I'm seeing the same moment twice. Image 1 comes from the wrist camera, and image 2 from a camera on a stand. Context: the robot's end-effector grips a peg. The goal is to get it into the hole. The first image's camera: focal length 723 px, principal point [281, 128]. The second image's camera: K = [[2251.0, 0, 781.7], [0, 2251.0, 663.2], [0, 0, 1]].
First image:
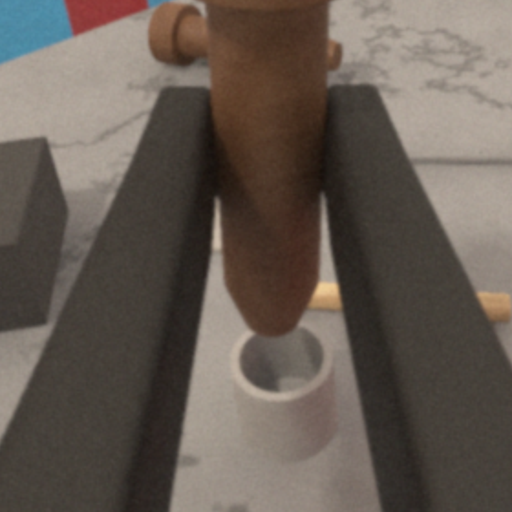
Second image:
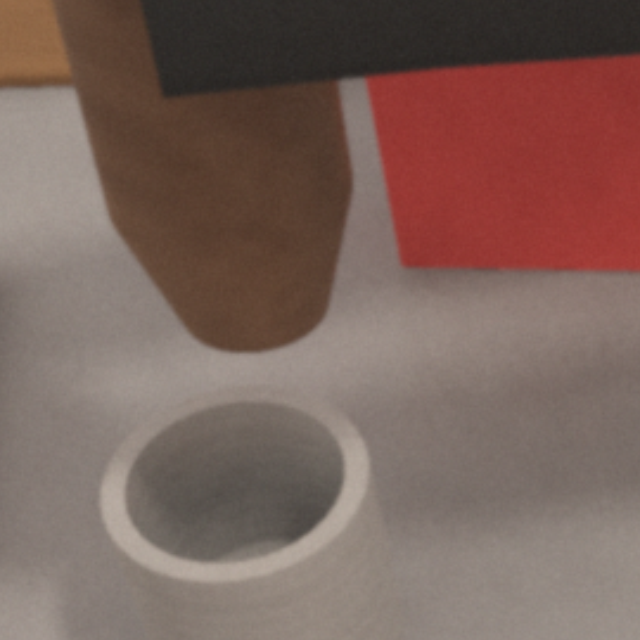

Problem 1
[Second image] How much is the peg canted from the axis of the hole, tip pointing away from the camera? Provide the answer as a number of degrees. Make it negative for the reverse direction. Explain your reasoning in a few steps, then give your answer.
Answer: If it were straight, the peg would be seen about 48° from end-on
It's seen about 53° from end-on
Its top leans 53 - 48 = 5° away from the camera, so its tip points towards the camera
Final answer: -5
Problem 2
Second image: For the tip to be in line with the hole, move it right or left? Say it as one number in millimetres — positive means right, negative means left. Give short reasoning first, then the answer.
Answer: Tip at [256, 307], hole at [235, 480]
Gap along the axis ≈ 20.1 mm
Pushed straight in, it lands at [298, 469]
Its miss has a component of 64.1 px right
Scale that way ≈ 11.15 px/mm
Offset = 64.1 / 11.15 = 5.7 mm
Final answer: -5.7
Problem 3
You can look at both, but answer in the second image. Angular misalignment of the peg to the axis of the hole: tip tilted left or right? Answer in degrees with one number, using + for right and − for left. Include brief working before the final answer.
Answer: Tip at [256, 307]
10 mm back along its center line: [235, 209]
If it were straight, that would be at [232, 216]
The difference has a component of 4.9 px right
At about 12.54 px/mm, that's 4.9 / 12.54 = 0.4 mm
Its top leans asin(0.4 / 10) = 2° that way, so its tip points left
Final answer: -2
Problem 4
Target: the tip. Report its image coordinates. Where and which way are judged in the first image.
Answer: [272, 314]
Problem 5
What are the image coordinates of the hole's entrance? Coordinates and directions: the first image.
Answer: [281, 356]
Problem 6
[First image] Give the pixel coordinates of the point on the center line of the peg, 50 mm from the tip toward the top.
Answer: [269, 118]
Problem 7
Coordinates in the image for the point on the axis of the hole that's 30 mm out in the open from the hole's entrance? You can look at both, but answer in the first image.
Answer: [269, 261]
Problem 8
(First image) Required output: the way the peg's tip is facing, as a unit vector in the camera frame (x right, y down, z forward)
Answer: [0.00, 0.83, 0.56]
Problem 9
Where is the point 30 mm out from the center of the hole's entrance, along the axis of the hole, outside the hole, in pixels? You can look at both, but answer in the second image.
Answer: [160, 228]
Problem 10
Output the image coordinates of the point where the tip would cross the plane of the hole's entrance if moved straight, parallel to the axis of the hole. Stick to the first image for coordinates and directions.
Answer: [280, 377]
